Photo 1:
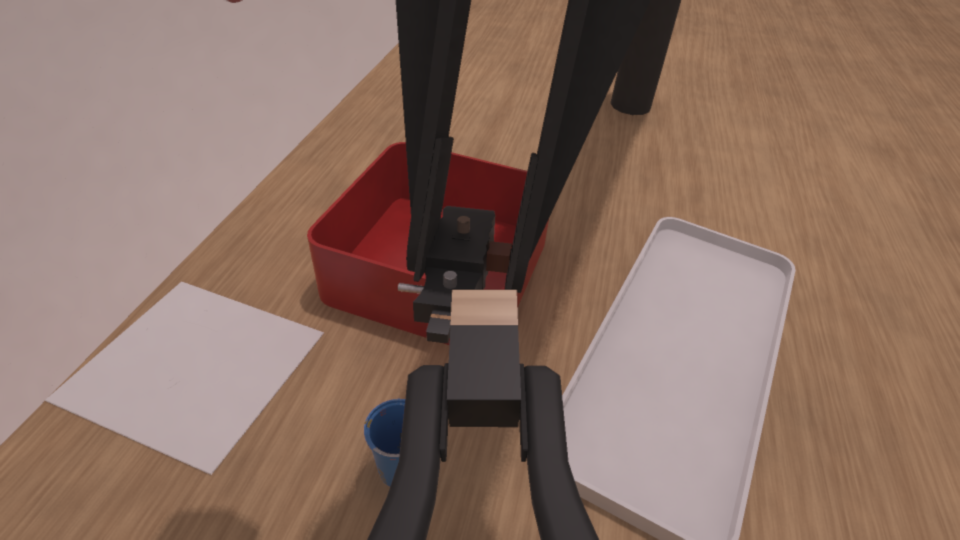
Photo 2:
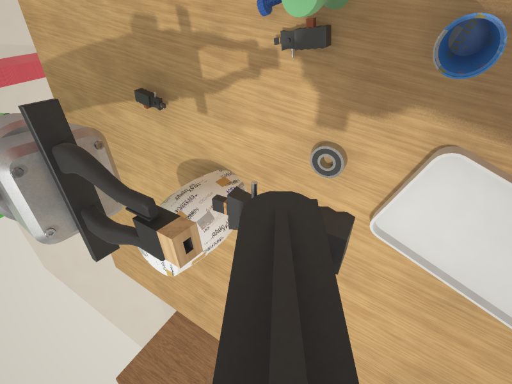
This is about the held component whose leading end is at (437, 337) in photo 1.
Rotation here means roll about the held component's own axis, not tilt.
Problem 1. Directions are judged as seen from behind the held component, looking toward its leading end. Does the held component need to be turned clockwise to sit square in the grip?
no

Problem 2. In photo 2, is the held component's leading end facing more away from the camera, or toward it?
away
